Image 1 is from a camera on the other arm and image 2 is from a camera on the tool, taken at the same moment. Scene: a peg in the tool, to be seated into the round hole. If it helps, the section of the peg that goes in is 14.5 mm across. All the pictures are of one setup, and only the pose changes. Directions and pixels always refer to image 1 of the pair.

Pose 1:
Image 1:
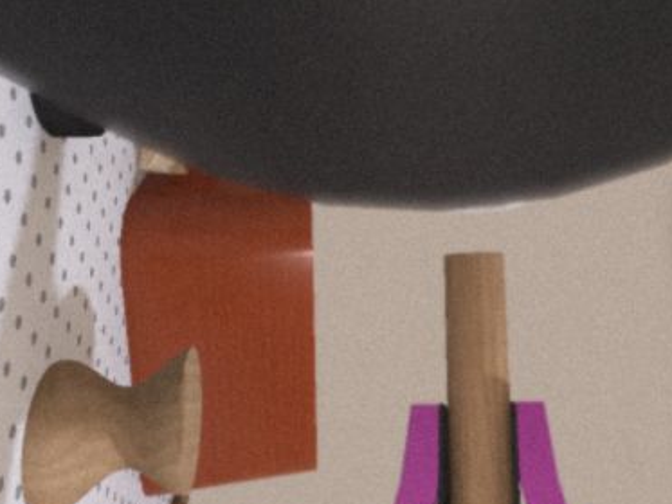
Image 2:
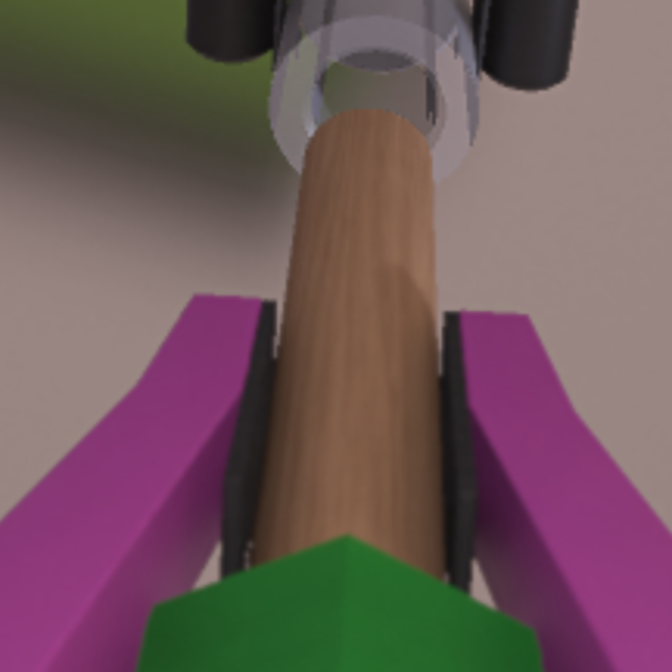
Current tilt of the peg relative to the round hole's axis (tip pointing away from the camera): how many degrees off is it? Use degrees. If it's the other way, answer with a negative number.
0

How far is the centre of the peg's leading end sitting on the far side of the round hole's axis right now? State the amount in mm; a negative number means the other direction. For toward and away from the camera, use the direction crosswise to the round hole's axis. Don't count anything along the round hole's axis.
+0.1

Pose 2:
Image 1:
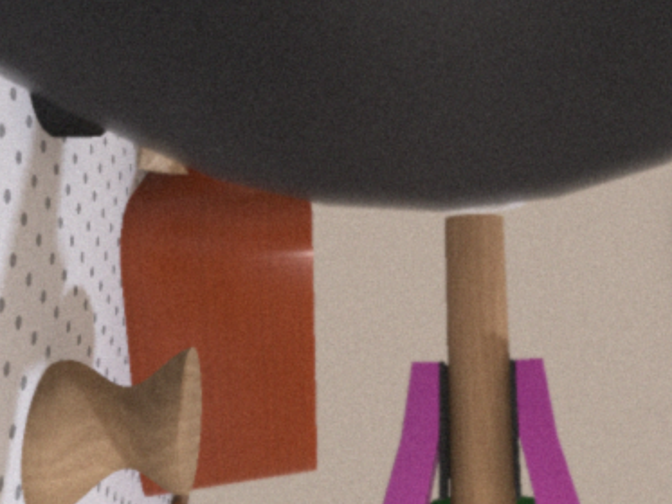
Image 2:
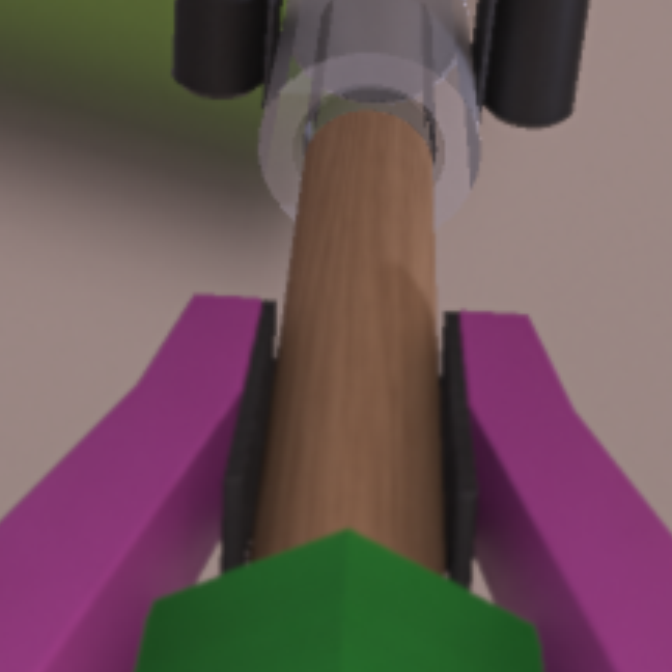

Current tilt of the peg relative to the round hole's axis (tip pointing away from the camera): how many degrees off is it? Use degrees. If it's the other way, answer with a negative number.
0

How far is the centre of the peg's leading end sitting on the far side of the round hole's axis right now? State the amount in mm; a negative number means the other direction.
+0.1

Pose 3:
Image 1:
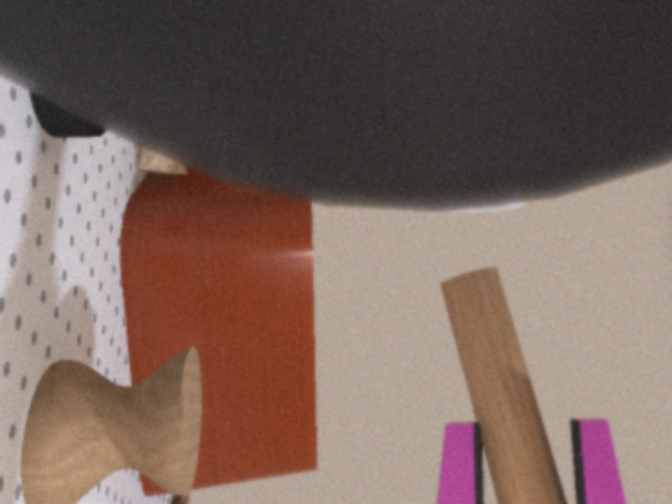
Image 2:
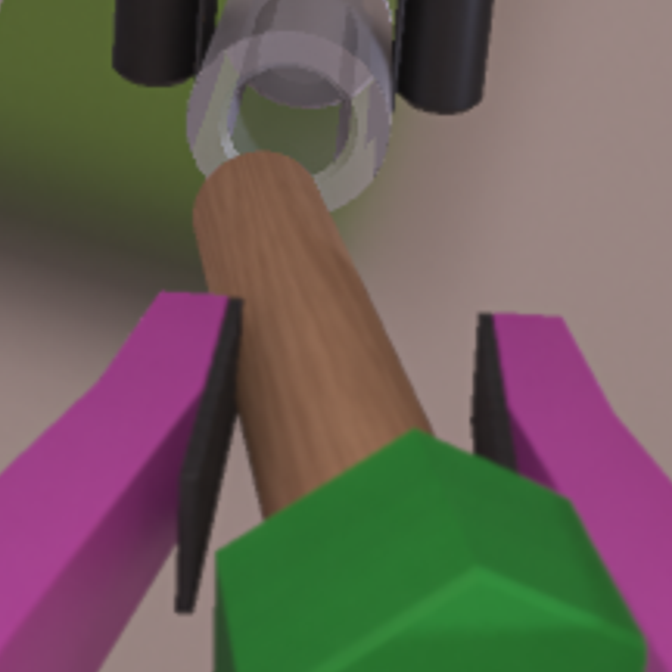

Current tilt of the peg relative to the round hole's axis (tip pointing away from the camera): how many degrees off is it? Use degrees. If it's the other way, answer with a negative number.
+5

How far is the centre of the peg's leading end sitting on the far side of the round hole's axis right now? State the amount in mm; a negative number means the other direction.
+2.7

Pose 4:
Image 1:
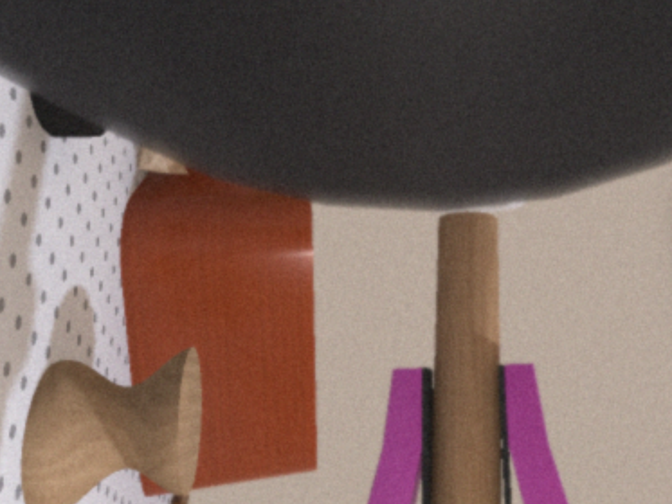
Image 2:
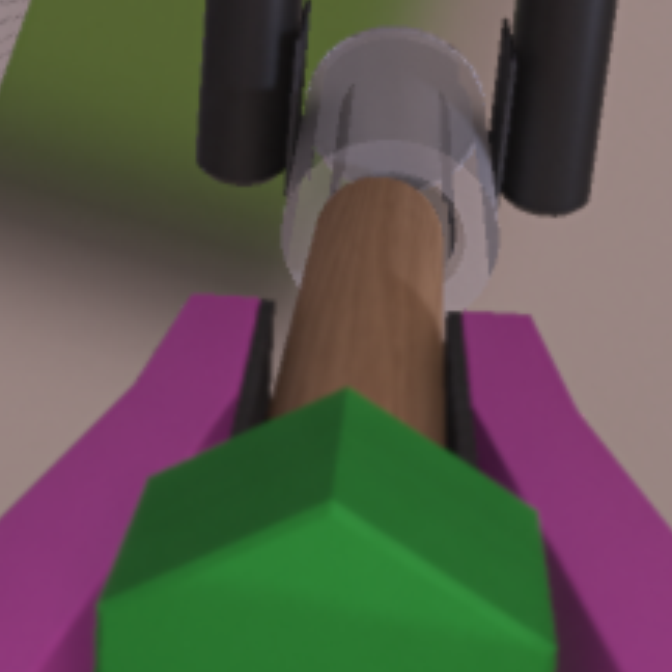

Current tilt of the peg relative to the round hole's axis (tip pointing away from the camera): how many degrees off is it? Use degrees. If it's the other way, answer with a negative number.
+10

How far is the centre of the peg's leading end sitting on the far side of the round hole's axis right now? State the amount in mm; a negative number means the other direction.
-2.1

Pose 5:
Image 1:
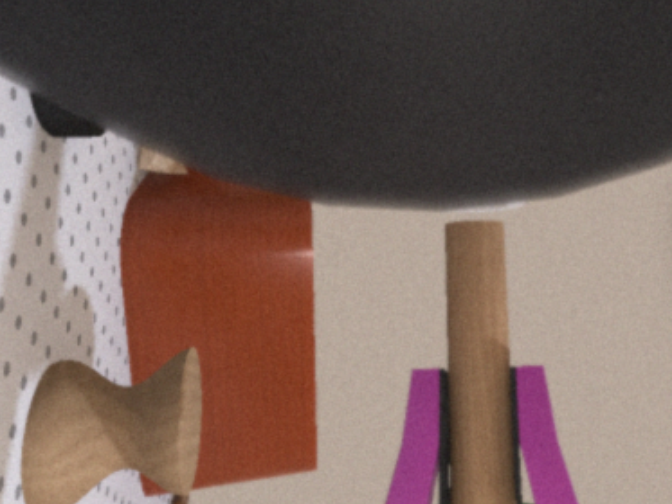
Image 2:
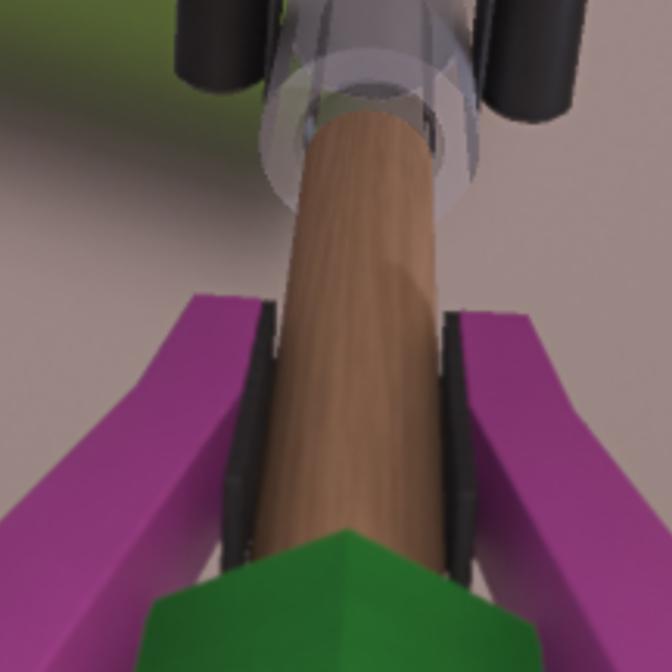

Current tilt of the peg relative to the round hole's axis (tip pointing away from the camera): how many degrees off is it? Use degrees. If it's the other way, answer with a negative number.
0

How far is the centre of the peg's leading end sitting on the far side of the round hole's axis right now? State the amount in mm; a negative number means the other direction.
0.0
